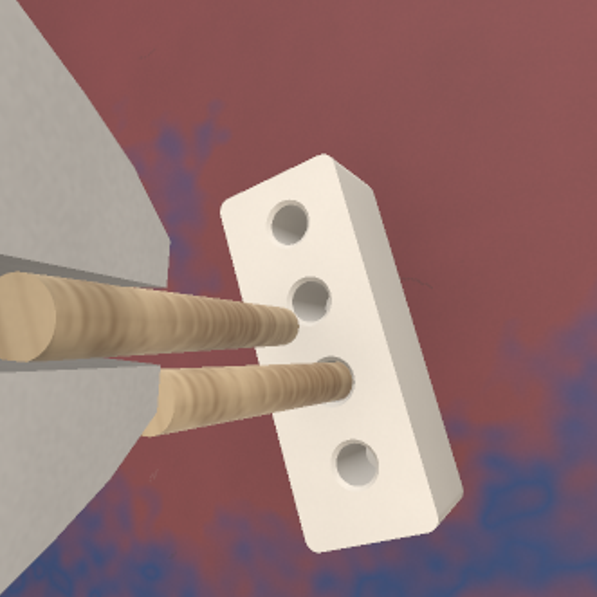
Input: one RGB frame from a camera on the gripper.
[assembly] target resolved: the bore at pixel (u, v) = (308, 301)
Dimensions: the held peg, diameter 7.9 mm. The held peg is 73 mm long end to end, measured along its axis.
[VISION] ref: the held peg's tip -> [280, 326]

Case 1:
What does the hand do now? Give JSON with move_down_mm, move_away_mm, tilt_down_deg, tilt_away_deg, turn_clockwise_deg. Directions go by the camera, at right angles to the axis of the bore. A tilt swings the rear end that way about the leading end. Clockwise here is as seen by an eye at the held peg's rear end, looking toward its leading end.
{"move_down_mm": -5.9, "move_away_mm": -4.5, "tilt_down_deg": 0, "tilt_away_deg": 10, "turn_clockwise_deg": 0}

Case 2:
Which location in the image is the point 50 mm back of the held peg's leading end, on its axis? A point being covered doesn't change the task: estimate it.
[155, 322]

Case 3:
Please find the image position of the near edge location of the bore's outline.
[327, 303]

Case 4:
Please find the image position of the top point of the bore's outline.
[311, 280]

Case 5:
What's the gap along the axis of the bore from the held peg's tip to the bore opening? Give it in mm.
2.4 mm

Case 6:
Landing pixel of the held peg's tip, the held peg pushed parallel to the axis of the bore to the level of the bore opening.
[285, 326]

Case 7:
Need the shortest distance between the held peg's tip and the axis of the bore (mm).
7.4 mm
